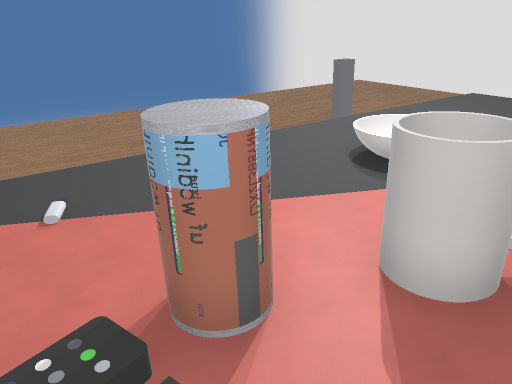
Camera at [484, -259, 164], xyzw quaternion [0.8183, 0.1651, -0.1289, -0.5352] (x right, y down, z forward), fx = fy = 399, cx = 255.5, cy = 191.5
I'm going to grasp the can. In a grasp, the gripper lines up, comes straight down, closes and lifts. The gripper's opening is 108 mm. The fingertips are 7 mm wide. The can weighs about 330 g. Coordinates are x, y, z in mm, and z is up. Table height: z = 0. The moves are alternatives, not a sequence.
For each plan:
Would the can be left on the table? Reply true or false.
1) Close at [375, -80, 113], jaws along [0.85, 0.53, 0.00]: false
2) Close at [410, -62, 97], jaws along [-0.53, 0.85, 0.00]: true
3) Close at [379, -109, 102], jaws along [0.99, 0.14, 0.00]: true
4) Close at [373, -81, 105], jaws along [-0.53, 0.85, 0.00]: false
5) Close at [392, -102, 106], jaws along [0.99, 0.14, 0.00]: true
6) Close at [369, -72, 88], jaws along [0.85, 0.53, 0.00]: false
